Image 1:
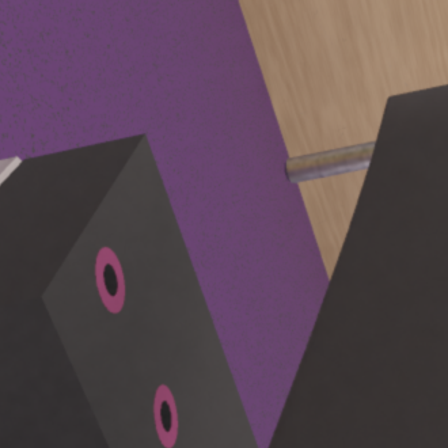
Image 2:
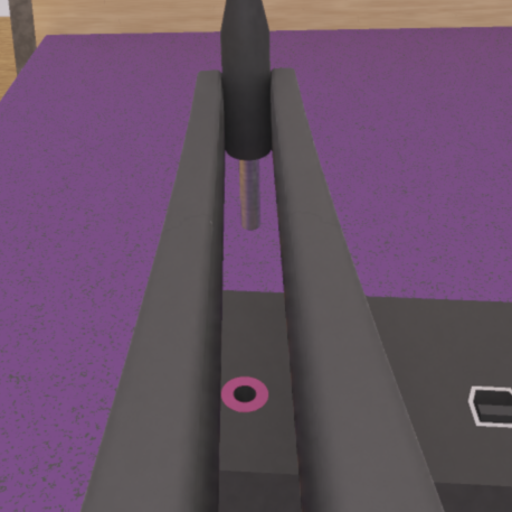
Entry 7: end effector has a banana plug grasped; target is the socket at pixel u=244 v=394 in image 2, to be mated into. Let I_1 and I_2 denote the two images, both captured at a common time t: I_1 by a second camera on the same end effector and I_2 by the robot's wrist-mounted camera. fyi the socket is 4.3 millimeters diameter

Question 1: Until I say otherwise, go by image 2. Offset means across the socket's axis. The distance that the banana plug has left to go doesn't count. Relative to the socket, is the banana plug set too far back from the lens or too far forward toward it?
Too far back from the lens, 22.4 mm.
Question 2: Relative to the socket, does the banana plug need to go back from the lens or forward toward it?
Forward toward the lens, 22.4 mm.
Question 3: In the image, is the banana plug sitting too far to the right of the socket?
Yes
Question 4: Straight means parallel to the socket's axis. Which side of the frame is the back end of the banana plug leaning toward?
Left
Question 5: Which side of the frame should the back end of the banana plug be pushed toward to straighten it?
Right
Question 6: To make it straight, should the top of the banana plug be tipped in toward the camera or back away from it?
It should be tipped 6 degrees back away from the camera.
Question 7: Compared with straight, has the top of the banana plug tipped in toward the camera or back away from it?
It has tipped 6 degrees in toward the camera.
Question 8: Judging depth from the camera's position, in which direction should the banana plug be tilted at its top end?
Away from the camera's position
